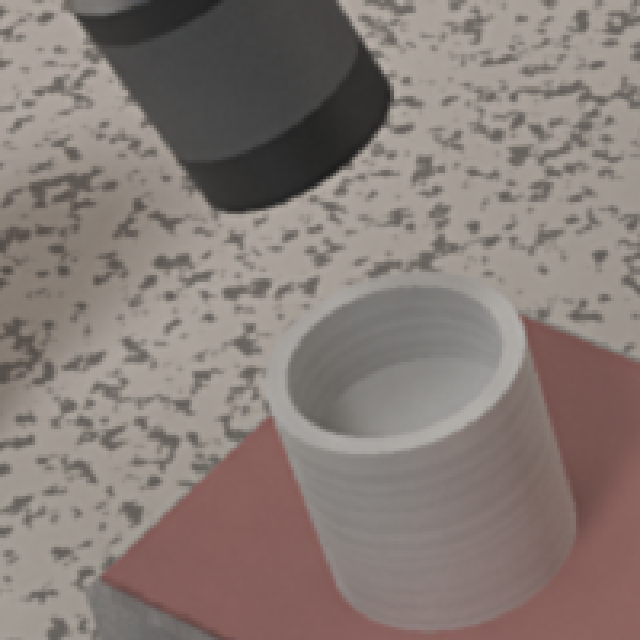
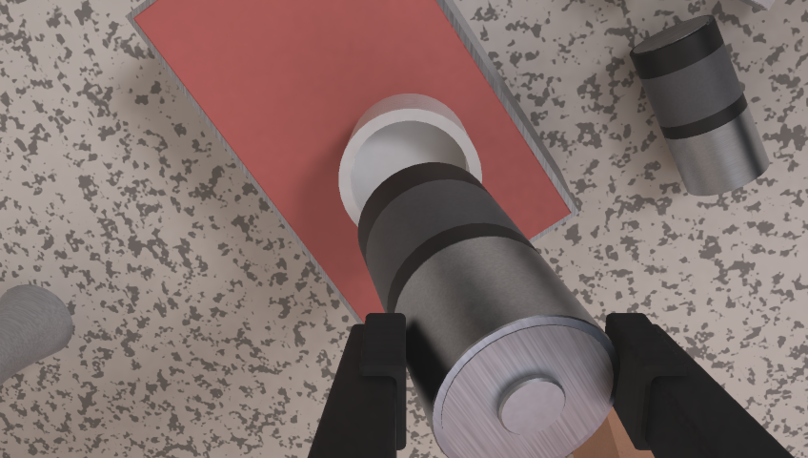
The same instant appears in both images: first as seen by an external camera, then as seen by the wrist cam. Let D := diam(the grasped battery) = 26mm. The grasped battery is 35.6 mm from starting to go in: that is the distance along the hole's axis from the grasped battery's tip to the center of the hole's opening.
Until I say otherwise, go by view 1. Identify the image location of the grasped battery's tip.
(299, 143)
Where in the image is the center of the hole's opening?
(394, 360)
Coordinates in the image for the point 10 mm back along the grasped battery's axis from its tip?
(253, 76)
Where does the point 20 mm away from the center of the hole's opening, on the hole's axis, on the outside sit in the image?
(354, 240)
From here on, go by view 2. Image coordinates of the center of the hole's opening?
(410, 180)
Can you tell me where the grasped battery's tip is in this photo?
(425, 226)
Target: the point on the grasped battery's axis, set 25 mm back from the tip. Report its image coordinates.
(467, 297)
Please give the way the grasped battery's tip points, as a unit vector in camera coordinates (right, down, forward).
[-0.24, -0.45, 0.86]
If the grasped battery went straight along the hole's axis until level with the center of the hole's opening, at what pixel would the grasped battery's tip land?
(421, 183)
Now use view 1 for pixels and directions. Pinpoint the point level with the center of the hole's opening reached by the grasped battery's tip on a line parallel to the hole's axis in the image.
(373, 364)
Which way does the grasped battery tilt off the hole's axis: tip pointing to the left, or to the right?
right
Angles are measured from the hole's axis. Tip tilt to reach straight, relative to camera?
10.5° away from the camera.
